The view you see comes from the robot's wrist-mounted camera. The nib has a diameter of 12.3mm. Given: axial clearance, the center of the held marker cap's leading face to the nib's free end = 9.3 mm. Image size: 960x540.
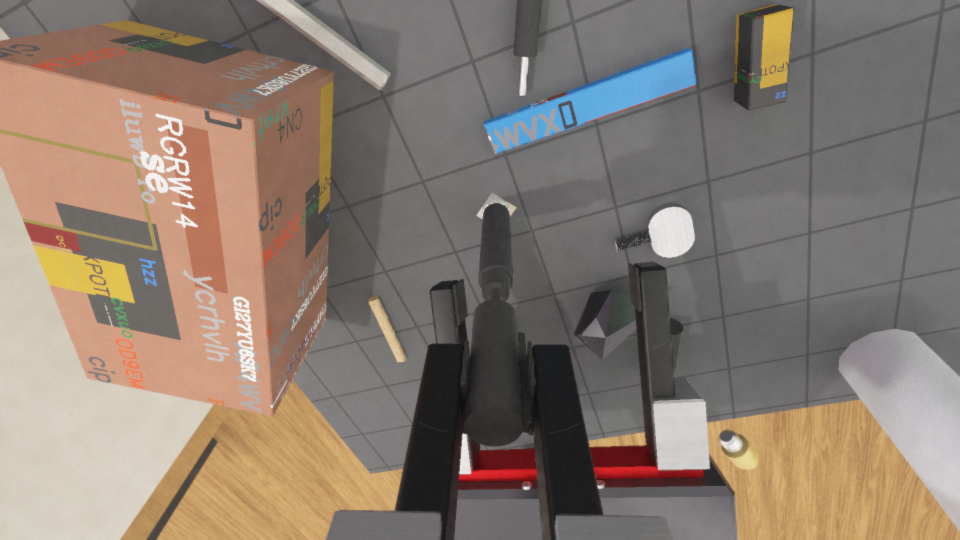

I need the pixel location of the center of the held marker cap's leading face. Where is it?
(494, 316)

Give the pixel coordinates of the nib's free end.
(495, 302)

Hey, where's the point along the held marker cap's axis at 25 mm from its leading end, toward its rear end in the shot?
(494, 361)

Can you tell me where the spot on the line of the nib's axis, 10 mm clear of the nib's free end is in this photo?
(495, 317)

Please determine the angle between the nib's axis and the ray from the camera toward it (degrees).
34.2

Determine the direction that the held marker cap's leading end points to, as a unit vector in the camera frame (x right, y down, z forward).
[0.03, -0.51, 0.86]

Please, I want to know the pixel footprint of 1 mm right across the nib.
2.5

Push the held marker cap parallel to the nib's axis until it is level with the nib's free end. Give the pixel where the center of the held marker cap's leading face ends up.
(495, 302)

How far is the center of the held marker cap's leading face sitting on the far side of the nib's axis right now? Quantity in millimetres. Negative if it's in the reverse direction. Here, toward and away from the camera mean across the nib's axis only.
0.1

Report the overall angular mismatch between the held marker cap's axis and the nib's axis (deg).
0.2
